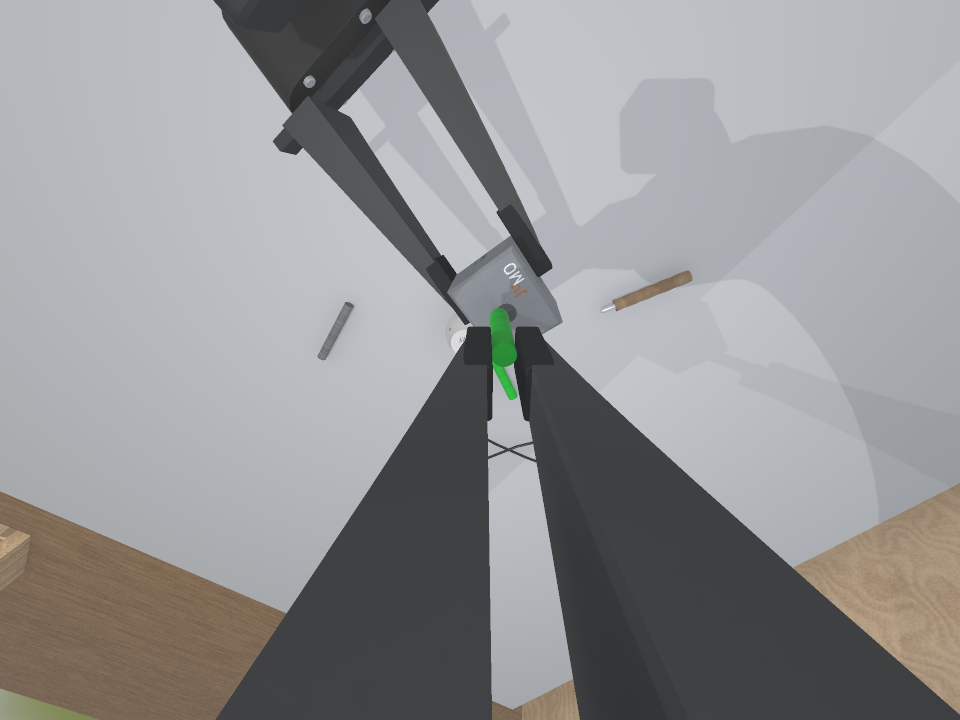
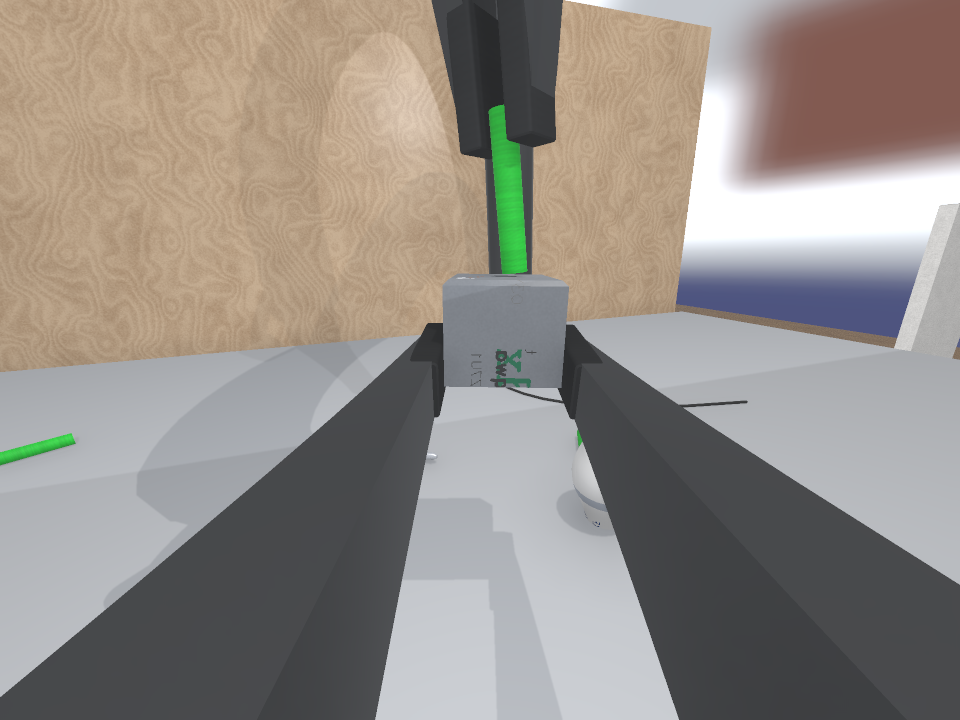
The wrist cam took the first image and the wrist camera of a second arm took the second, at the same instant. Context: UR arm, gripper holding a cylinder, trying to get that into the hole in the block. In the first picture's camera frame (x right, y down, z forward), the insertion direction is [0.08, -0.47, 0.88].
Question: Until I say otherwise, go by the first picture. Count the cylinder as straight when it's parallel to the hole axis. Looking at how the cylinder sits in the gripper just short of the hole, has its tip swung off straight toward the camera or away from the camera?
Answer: Its tip has swung 6° away from the camera.

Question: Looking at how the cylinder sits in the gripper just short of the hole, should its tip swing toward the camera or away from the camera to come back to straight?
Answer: Its tip should swing 6° toward the camera.

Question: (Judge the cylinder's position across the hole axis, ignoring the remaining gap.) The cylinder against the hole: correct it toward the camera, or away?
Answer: toward the camera

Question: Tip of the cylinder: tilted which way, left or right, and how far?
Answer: 4° to the left

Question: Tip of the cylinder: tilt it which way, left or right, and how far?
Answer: 4° to the right

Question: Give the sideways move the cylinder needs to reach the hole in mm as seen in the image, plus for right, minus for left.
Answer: +3.4 mm
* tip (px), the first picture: (499, 317)
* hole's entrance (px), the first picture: (506, 313)
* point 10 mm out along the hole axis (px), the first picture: (506, 321)
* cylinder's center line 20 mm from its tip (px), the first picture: (500, 330)
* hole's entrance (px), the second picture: (503, 276)
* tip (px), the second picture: (514, 272)
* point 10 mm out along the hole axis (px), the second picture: (504, 246)
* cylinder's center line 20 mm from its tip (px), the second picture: (510, 209)
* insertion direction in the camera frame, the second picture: [-0.01, 0.96, 0.28]
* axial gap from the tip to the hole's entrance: 1.5 mm
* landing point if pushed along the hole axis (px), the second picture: (514, 276)
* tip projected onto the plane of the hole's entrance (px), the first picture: (499, 315)
